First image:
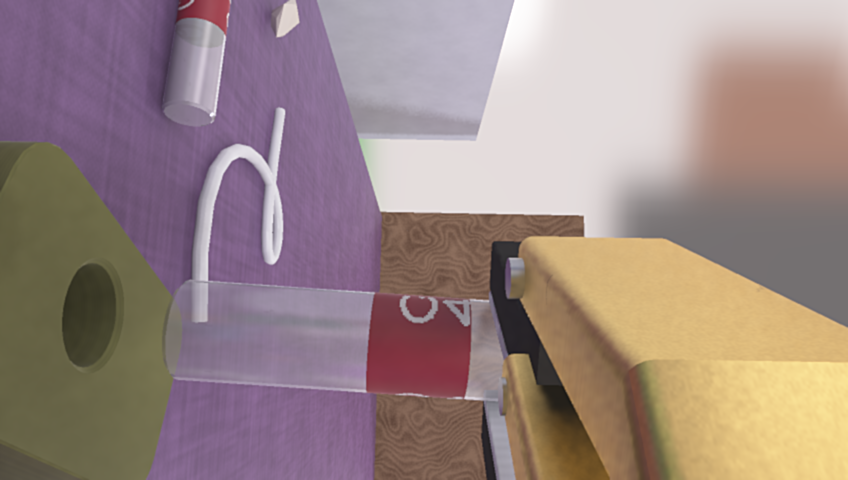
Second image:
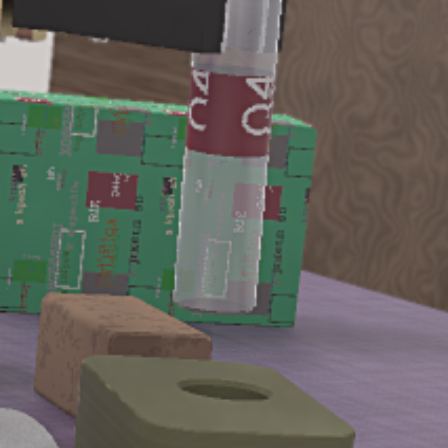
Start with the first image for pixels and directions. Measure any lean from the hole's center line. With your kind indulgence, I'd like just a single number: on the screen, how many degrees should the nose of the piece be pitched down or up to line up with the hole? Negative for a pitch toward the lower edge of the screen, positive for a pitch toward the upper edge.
-3°
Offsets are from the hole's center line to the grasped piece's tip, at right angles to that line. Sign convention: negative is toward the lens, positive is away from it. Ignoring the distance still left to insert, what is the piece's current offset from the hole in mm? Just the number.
-4.5
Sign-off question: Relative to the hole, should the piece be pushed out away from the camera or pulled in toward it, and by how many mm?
Out away from the camera, 4.5 mm
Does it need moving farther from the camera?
Yes.
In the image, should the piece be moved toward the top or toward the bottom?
Top
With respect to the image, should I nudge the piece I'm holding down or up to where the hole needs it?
up
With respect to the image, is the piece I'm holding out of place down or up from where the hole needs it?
down
